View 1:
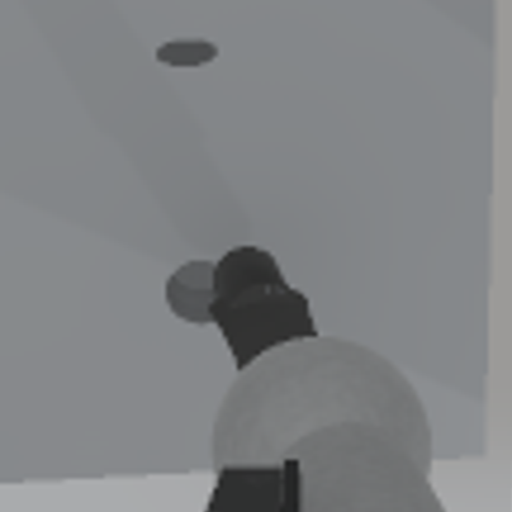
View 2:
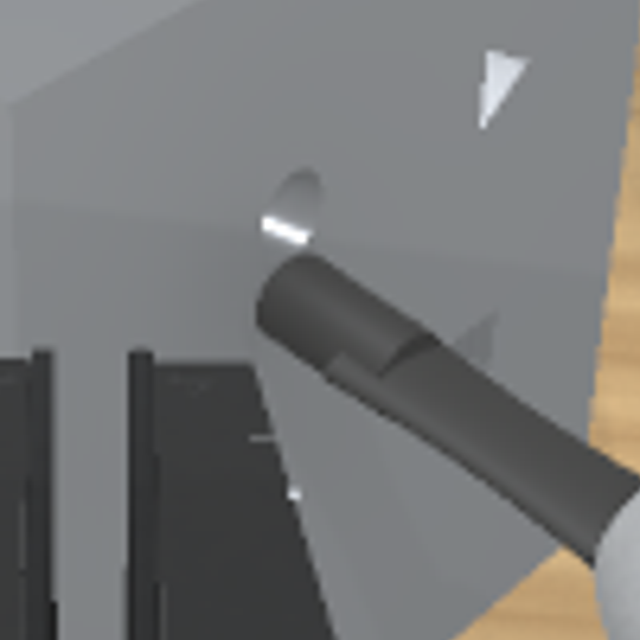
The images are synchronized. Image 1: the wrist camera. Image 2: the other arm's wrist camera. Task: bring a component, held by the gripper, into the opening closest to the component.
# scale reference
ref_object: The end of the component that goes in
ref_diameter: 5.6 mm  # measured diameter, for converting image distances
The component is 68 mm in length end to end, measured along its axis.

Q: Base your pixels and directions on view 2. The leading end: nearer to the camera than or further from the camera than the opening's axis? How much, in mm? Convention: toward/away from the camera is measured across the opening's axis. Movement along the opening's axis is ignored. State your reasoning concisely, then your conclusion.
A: View 2: leading end at [288, 292], opening at [292, 216]
View 1: leading end at [245, 278], opening at [200, 292]
Let g be the gap along the axis, d the offset away from view 2's camera, and s the offset downward in view 2
s ≈ 4.2 mm
In view 2 it looks 1.5 mm out along the axis: 0.86 g + 0.5 d - 0.01 s = 1.5
In view 1 it looks 3.7 mm across the axis (right is positive): -0.84 d + 0.54 s = 3.7
Solving: g = 2.8 mm, d = -1.7 mm
=> 1.7 mm nearer

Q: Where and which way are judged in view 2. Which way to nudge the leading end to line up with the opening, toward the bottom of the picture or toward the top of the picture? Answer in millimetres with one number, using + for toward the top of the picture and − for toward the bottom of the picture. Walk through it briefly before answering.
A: Leading end at [288, 292], opening at [292, 216]
Gap along the axis ≈ 2.7 mm
Pushed straight in, it lands at [251, 276]
Its miss has a component of 72.1 px toward the bottom of the picture
Scale that way ≈ 16.97 px/mm
Offset = 72.1 / 16.97 = 4.2 mm
=> 4.2

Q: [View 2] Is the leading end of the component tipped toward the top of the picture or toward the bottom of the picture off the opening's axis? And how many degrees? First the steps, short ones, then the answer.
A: Leading end at [288, 292]
20 mm back along its center line: [543, 469]
If it were straight, that would be at [578, 419]
The difference has a component of 58.9 px toward the bottom of the picture
At about 18.29 px/mm, that's 58.9 / 18.29 = 3.2 mm
Its tail end leans asin(3.2 / 20) = 9° that way, so its leading end points toward the top of the picture
=> 9 deg up

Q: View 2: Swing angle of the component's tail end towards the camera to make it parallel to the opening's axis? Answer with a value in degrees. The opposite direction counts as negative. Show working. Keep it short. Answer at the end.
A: If it were straight, the component would be seen about 60° from end-on
It's seen about 58° from end-on
Its tail end leans 60 - 58 = 2° nearer to the camera, so its leading end points further from the camera
=> -2
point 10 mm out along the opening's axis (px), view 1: [199, 346]
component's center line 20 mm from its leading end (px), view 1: [285, 366]
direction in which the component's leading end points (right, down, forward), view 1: [-0.24, -0.47, 0.85]
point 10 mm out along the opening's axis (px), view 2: [431, 273]
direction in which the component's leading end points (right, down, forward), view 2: [-0.67, -0.52, 0.52]
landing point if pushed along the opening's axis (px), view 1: [245, 264]
